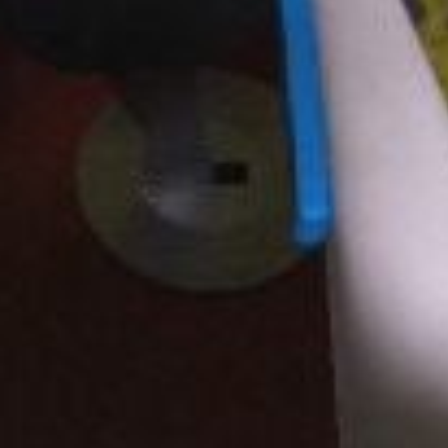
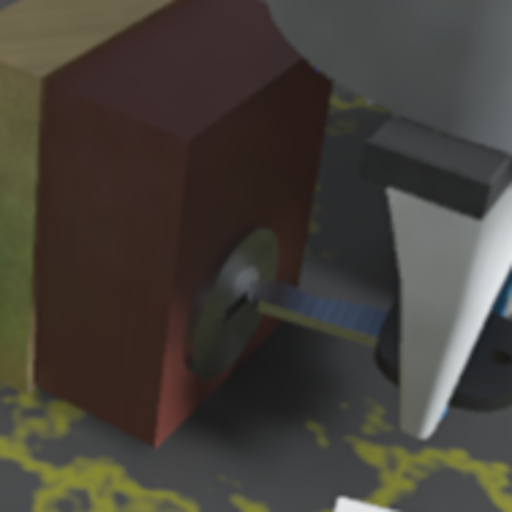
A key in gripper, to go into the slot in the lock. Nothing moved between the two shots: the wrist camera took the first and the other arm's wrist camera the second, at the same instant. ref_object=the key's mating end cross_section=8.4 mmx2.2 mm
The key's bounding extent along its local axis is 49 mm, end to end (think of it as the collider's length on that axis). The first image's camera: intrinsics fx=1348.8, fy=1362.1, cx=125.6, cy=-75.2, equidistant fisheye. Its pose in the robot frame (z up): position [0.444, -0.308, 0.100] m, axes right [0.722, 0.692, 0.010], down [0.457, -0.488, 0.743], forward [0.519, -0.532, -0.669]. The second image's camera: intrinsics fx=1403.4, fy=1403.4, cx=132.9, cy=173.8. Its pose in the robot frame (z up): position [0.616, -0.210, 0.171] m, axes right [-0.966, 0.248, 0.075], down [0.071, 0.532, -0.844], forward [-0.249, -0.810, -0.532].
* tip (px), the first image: (178, 187)
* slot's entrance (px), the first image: (206, 173)
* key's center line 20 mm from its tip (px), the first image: (153, 82)
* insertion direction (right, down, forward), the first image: [-0.04, 0.67, 0.74]
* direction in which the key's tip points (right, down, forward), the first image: [0.16, 0.66, 0.73]
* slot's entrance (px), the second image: (237, 304)
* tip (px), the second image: (249, 288)
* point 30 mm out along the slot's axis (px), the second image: (392, 375)
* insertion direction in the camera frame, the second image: [-0.83, -0.35, 0.44]
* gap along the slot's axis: 0 mm
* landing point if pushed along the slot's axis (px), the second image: (248, 287)
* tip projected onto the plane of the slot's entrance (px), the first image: (178, 189)
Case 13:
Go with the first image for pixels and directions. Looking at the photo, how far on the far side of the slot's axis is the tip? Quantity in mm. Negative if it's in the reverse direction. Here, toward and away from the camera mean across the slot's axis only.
-2
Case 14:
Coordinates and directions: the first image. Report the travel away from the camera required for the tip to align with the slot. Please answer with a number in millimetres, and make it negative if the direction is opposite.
2
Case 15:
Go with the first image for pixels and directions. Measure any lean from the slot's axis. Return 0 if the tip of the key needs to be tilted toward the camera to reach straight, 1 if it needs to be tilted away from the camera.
0
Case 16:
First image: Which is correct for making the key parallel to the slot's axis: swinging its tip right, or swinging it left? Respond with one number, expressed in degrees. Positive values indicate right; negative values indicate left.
-11
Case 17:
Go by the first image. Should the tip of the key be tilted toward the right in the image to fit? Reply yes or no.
no
